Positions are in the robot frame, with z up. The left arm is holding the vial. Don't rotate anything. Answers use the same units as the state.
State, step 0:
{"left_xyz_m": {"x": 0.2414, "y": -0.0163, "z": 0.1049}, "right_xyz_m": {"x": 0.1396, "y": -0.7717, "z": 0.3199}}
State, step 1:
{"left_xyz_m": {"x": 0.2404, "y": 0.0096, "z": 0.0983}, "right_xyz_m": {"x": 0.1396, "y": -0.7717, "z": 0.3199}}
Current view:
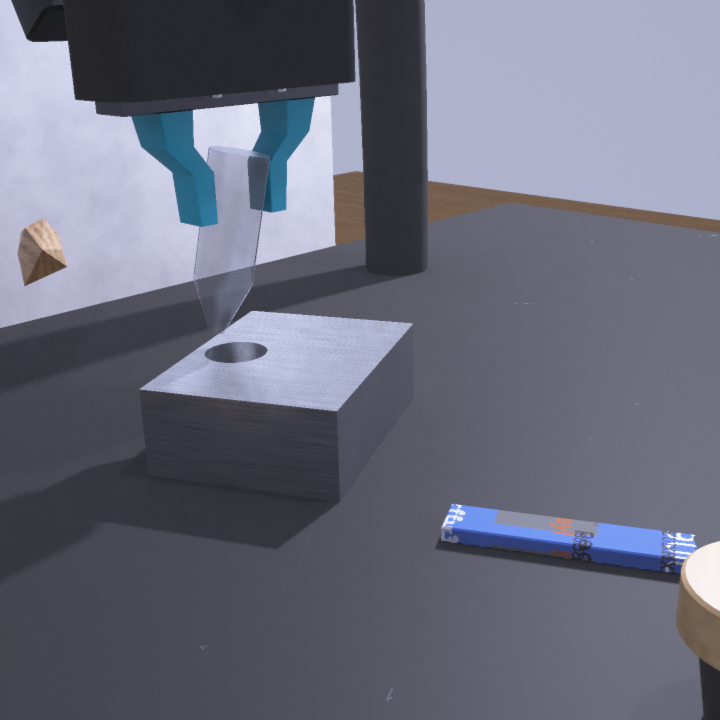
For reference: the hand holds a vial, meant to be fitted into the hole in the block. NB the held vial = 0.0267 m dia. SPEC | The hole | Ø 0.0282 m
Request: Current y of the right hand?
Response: -0.7717
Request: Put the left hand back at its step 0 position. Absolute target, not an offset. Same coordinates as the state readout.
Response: {"x": 0.2414, "y": -0.0163, "z": 0.1049}
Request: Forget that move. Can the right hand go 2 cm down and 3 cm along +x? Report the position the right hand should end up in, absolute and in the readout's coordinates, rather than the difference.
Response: {"x": 0.1696, "y": -0.7717, "z": 0.2999}
